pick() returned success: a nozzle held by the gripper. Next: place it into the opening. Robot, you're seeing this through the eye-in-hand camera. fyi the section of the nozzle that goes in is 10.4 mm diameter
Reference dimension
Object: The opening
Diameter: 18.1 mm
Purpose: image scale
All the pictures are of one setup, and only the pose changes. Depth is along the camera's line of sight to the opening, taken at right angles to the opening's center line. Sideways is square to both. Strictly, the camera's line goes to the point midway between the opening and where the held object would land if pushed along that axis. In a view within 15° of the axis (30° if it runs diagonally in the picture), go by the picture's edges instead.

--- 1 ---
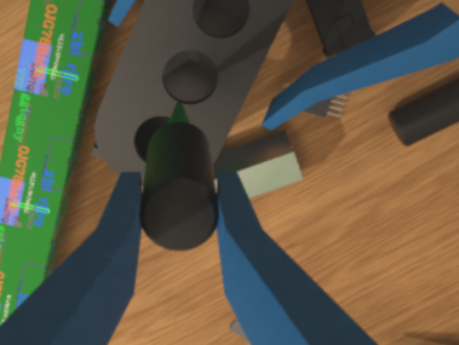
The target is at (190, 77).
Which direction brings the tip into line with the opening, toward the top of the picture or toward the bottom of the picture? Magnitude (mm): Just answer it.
Up, 6.0 mm
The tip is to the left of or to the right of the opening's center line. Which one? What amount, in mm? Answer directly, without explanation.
Left, 3.6 mm
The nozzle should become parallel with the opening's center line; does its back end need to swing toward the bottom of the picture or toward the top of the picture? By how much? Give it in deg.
0 degrees
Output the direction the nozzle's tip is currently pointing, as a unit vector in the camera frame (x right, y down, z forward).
[0.00, -0.28, 0.96]

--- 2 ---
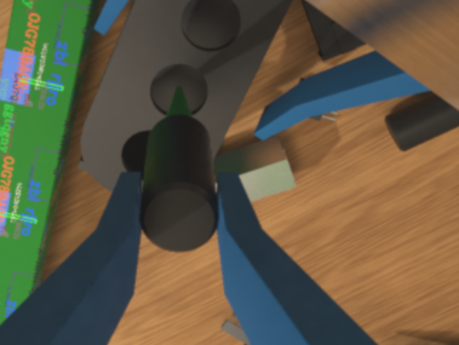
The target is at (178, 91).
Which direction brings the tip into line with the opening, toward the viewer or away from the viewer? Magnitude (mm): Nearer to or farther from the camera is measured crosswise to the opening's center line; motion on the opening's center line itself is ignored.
Away, 1.7 mm
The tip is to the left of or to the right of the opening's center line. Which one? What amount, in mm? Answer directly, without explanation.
Right, 0.1 mm
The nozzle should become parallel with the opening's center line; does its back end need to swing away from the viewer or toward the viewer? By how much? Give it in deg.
0 degrees
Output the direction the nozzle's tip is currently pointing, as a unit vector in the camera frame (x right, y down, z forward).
[0.00, -0.35, 0.94]

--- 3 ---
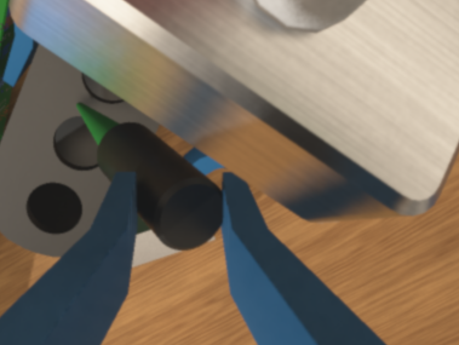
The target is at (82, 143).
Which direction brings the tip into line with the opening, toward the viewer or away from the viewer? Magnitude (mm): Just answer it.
Away, 12.0 mm
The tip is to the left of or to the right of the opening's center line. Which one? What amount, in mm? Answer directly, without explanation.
Left, 5.8 mm
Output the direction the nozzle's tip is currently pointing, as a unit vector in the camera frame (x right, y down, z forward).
[-0.40, -0.28, 0.87]

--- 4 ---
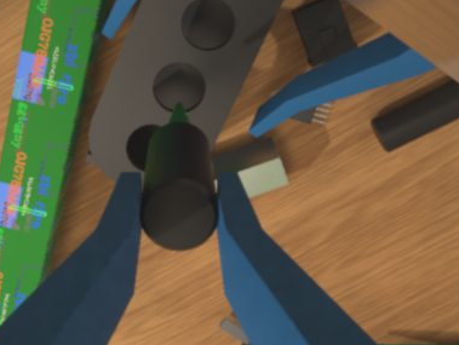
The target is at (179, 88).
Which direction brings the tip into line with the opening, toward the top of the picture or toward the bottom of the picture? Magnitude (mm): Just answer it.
0.0 mm
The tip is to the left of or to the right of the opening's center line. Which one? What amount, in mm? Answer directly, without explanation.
0.0 mm
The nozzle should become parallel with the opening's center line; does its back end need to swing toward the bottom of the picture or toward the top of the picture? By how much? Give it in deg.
0 degrees
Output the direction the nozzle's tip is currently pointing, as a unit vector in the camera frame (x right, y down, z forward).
[0.00, -0.28, 0.96]

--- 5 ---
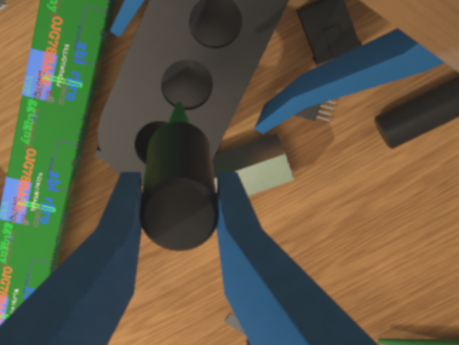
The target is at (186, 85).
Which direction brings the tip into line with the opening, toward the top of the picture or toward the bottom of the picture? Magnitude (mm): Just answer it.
0.0 mm
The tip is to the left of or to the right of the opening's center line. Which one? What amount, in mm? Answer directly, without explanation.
Left, 2.8 mm
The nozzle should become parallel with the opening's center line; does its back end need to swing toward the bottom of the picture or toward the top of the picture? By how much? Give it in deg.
0 degrees
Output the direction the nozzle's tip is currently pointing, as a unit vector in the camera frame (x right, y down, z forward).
[0.00, -0.28, 0.96]
